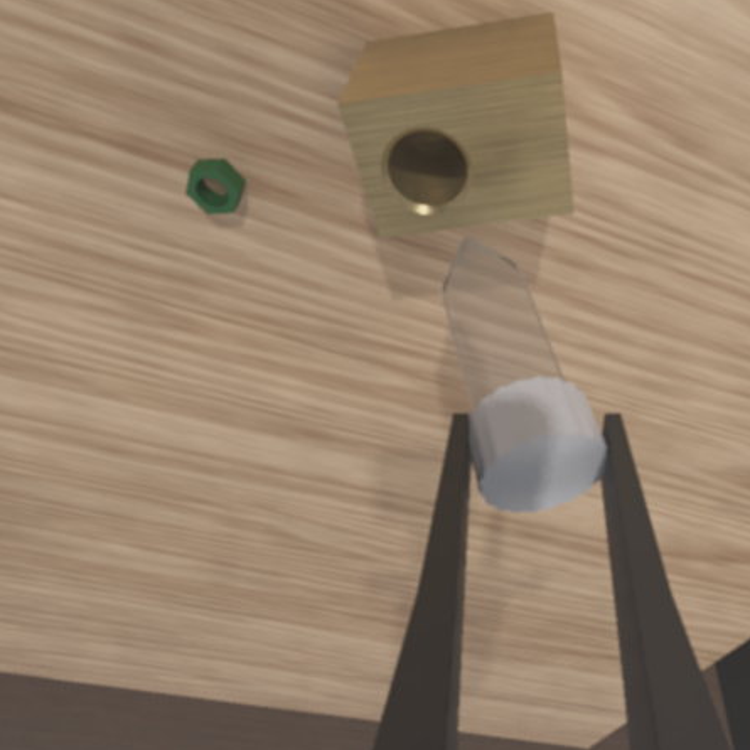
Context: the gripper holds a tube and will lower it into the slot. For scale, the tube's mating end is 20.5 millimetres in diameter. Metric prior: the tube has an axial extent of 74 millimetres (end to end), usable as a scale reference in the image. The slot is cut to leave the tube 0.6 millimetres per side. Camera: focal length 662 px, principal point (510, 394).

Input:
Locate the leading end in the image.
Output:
(468, 244)

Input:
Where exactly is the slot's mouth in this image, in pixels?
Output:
(427, 172)

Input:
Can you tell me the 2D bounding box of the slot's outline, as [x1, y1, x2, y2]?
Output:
[386, 133, 467, 209]

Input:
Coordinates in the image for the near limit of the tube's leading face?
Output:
(470, 236)

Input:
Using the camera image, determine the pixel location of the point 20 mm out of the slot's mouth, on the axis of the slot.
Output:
(420, 211)

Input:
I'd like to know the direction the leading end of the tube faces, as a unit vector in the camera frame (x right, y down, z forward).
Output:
[-0.23, -0.73, 0.64]

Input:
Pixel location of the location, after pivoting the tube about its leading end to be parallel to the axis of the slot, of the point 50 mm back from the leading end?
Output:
(458, 377)

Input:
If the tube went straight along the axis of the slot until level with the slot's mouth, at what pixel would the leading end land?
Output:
(471, 210)

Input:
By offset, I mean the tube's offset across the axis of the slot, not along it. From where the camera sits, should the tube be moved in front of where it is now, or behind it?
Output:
in front

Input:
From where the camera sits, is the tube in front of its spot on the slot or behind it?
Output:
behind

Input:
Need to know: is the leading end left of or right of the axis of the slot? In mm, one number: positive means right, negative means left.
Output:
+13.3

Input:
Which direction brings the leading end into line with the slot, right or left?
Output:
Left

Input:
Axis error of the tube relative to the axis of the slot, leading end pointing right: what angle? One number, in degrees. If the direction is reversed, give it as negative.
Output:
-14

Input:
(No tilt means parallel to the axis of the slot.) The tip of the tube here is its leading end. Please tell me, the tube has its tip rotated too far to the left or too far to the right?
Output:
Too far to the left.

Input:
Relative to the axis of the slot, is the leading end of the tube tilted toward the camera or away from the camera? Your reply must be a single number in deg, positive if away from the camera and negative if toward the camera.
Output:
-1

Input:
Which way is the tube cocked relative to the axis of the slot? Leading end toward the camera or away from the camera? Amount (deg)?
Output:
Toward, 1°
